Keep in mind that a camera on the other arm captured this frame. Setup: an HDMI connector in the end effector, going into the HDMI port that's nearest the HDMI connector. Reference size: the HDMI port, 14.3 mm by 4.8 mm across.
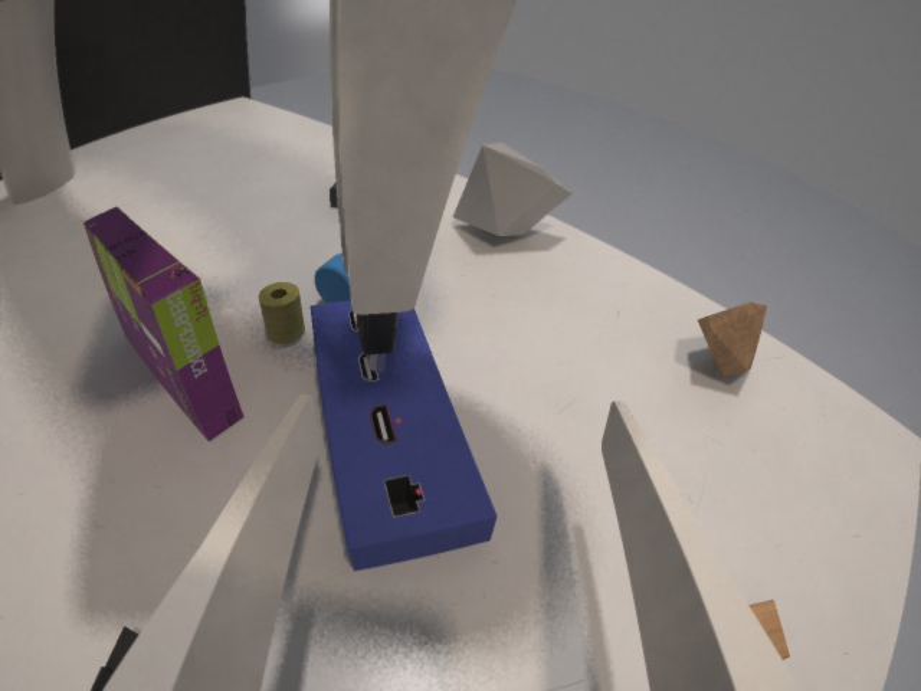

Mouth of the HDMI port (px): [367, 366]
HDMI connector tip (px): [373, 357]
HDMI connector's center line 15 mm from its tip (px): [375, 321]
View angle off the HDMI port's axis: 46°
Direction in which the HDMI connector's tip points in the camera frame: [-0.16, 0.74, 0.65]
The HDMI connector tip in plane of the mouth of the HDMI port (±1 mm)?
No
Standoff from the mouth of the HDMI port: 11 mm
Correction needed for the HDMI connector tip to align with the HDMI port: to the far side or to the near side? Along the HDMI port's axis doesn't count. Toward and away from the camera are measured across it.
Far side
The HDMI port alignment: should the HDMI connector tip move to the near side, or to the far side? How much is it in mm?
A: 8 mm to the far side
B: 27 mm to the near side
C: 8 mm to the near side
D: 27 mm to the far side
A
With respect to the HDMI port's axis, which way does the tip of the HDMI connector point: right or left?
Left
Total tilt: 5°
